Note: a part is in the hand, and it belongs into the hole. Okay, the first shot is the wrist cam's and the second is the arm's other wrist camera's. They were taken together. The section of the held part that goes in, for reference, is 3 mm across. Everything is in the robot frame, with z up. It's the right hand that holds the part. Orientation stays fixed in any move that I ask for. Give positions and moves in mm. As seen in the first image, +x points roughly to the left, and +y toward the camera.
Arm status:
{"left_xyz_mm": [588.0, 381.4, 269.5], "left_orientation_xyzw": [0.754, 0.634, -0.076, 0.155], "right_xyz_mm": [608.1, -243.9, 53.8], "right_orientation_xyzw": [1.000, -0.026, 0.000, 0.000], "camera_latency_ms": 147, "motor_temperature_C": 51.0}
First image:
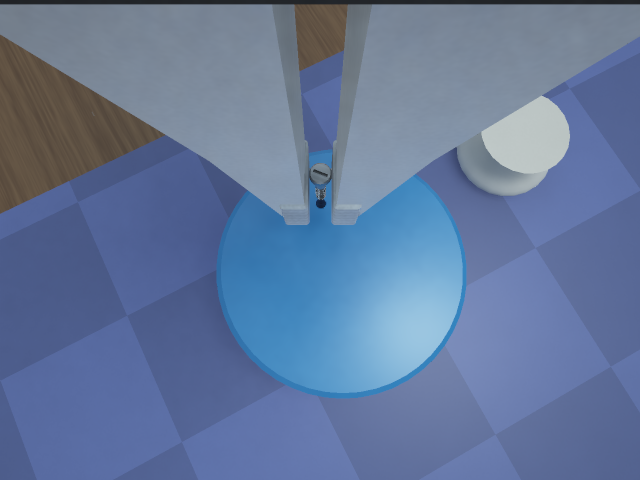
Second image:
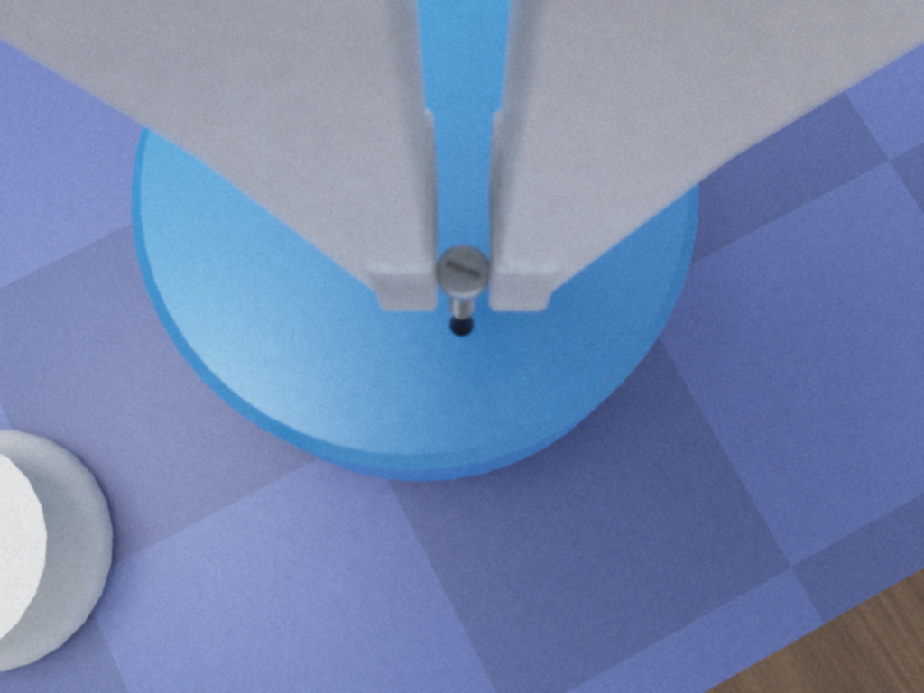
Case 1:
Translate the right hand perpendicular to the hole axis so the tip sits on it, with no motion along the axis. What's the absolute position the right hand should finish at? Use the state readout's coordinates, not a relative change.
[608.1, -244.0, 53.8]

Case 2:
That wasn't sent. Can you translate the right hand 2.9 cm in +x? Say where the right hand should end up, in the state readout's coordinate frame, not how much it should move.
[637.1, -243.9, 53.8]

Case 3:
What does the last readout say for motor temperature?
51.0 C
